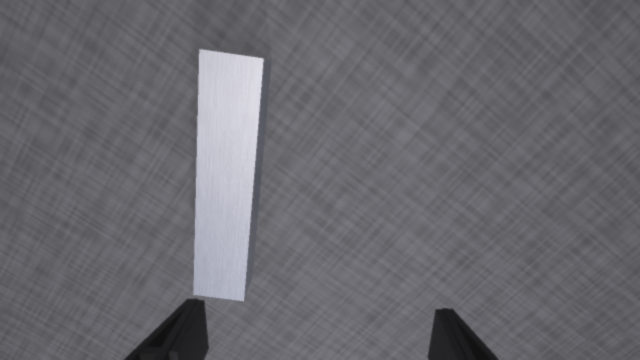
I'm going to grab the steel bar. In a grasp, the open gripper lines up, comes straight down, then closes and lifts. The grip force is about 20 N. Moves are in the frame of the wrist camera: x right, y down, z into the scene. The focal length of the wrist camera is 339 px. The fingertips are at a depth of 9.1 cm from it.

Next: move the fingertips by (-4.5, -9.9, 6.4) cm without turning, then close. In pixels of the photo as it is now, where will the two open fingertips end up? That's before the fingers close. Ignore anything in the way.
(155, 47) and (285, 51)

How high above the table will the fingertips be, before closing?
1.5 cm

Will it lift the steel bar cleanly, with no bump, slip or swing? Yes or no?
No

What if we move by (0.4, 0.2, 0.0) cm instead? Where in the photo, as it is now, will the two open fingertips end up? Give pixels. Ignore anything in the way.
(222, 330) and (446, 339)

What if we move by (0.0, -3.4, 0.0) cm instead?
(207, 198) and (430, 206)

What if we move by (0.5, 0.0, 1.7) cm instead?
(240, 301) and (429, 308)

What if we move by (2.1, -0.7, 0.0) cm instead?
(286, 298) and (510, 307)

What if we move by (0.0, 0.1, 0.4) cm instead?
(212, 320) and (425, 329)

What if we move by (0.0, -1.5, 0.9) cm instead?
(217, 260) and (421, 268)
